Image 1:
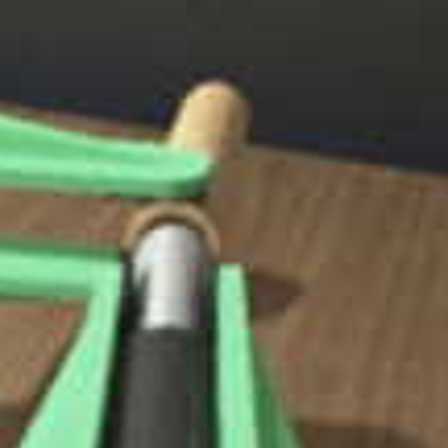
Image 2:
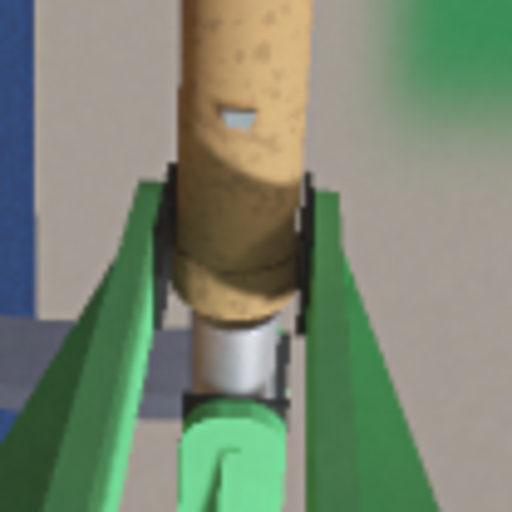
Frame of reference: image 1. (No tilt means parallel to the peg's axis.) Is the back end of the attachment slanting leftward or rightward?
It slants rightward.
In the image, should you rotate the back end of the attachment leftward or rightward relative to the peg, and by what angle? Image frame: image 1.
Leftward, 7.0°
